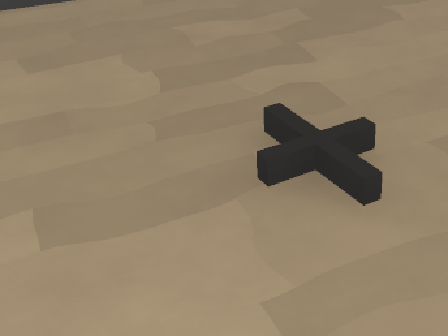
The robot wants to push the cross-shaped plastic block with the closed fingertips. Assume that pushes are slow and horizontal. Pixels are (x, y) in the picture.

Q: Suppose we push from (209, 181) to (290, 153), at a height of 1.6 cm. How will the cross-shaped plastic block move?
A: It slides along with almost no turn.

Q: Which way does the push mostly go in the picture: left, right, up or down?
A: right
